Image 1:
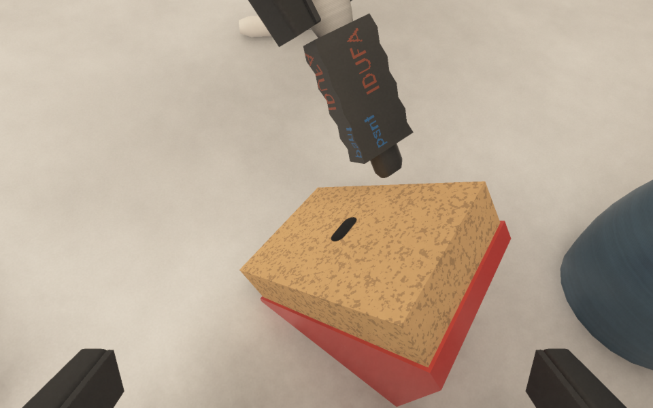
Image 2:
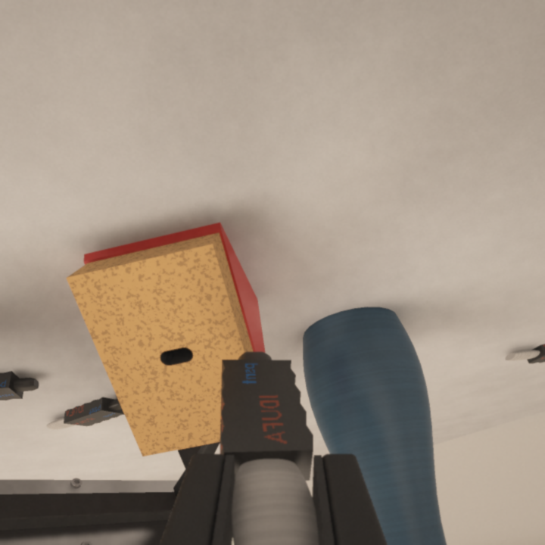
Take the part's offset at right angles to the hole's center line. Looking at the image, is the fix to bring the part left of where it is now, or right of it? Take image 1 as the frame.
The fix is to bring it left.

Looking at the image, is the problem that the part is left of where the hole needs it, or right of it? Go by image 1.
It's right of it.

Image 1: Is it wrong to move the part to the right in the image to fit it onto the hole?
Yes

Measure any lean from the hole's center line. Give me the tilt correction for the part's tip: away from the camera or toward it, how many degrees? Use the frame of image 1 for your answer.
Away from the camera, 3°

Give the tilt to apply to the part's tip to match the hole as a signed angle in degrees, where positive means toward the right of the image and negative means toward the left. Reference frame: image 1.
+6°

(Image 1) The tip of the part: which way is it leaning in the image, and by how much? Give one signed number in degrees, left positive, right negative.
6°

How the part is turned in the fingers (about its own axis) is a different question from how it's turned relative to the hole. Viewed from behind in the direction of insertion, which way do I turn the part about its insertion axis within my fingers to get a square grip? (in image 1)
Anticlockwise

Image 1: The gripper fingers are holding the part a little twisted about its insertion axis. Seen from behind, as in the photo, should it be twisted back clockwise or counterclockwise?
Counterclockwise

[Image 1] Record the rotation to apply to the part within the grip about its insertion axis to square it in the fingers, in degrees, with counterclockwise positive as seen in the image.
+4°

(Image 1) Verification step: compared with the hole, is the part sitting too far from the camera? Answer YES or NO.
YES

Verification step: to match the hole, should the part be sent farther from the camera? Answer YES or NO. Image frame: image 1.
NO

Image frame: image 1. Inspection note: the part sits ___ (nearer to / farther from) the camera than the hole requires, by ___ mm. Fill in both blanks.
Farther from, 13 mm

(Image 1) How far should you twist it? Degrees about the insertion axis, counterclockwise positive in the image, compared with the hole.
+17
